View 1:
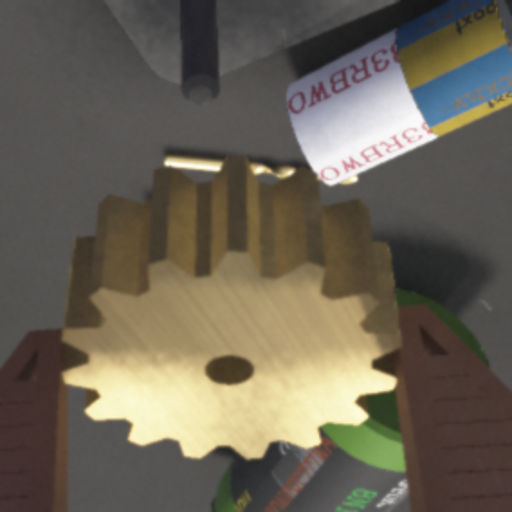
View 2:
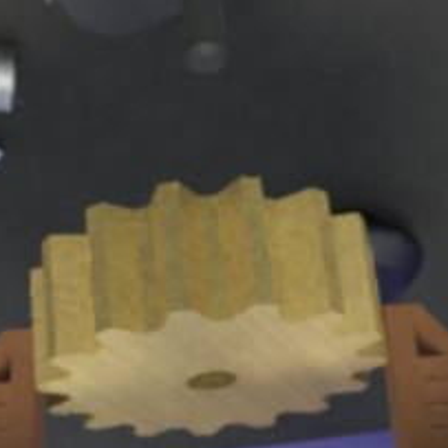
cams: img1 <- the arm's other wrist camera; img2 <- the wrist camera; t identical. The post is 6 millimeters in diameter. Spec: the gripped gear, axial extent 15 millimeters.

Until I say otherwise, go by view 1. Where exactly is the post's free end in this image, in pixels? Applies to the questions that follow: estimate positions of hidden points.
[200, 95]
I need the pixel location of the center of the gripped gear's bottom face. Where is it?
[229, 280]
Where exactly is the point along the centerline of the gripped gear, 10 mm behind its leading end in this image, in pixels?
[229, 337]
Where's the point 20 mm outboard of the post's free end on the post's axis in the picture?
[203, 194]
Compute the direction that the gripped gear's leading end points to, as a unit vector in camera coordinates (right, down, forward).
[0.02, -0.84, 0.54]
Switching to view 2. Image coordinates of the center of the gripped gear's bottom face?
[200, 270]
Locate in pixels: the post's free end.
[206, 64]
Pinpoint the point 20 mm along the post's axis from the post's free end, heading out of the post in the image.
[216, 178]
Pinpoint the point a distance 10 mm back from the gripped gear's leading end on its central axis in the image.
[207, 341]
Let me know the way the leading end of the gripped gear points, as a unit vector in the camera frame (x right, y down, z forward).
[-0.09, -0.95, 0.31]
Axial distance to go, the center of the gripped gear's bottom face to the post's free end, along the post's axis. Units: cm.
3.48 cm
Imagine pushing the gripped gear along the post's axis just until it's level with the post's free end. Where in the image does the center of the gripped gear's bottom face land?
[184, 61]
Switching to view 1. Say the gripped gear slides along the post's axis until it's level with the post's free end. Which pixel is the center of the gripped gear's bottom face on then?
[221, 98]
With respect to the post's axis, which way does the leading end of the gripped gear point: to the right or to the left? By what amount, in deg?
1.7° right
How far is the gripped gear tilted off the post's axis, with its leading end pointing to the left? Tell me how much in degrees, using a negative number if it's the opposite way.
-1.7
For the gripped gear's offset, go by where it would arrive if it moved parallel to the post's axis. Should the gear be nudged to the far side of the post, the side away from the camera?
No
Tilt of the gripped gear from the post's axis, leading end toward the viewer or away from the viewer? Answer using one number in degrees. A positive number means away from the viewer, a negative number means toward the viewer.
4.8
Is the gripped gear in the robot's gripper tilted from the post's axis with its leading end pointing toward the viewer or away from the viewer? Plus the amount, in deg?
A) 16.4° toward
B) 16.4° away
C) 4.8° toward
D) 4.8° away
D
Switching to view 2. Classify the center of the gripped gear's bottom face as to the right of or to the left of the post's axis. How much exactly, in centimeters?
0.31 cm left
